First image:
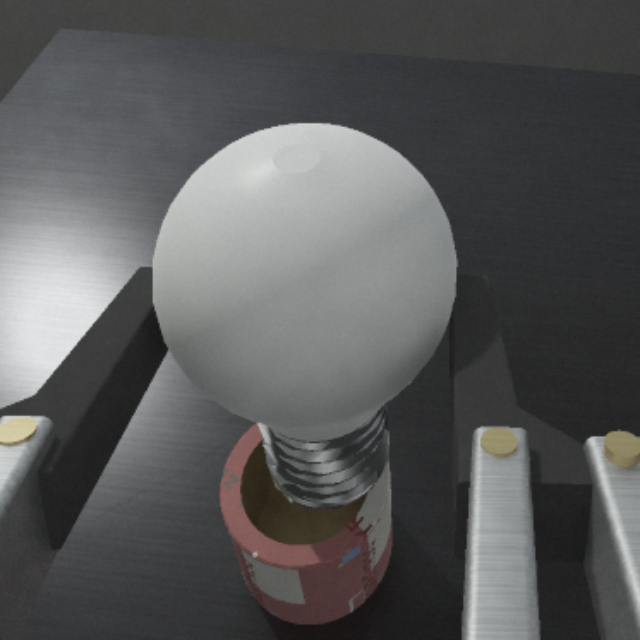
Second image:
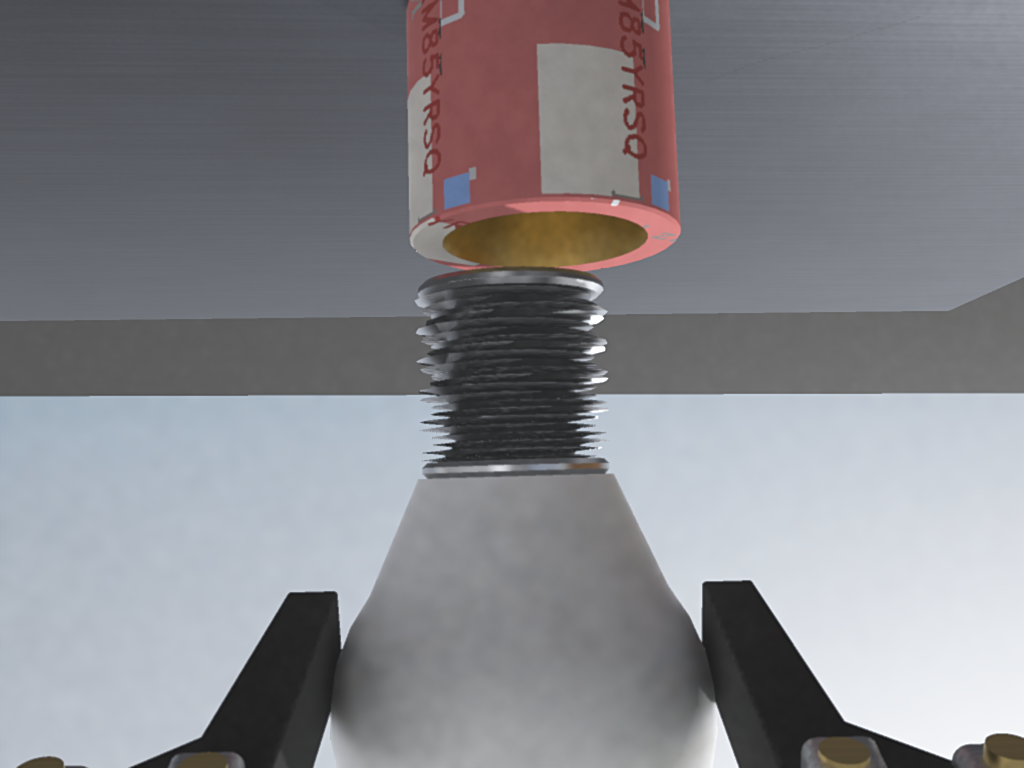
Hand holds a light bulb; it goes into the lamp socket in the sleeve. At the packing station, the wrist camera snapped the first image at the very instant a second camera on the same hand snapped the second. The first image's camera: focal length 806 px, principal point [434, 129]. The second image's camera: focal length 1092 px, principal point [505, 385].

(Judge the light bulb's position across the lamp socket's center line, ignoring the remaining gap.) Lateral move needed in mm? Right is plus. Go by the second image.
4.8 mm

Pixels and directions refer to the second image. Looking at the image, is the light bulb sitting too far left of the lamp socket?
Yes

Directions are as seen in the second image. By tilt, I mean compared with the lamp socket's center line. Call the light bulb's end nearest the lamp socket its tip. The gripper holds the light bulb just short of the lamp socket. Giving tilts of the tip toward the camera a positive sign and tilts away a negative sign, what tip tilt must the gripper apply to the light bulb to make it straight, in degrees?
-3°

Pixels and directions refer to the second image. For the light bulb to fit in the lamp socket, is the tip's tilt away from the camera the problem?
No

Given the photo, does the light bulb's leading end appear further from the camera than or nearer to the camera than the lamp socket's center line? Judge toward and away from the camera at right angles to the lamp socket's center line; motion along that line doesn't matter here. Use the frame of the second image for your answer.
further

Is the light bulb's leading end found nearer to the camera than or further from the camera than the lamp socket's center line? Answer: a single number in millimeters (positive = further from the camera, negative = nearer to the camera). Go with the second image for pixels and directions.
3.2
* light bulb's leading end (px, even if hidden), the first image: [328, 453]
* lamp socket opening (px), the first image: [305, 478]
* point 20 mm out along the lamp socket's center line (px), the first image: [297, 430]
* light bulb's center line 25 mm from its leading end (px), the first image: [320, 382]
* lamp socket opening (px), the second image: [544, 242]
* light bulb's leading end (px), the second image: [510, 283]
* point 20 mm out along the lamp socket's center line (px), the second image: [549, 391]
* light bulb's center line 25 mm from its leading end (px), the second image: [515, 468]
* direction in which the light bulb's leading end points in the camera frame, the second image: [-0.03, -1.00, 0.08]
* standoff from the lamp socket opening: 4.6 mm
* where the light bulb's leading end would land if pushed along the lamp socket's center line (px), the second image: [509, 249]
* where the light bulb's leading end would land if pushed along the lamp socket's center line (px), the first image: [329, 463]

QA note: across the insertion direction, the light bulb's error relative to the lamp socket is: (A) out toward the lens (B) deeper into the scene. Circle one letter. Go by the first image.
B

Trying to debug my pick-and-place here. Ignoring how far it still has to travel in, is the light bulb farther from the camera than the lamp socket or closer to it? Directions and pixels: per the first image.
Farther
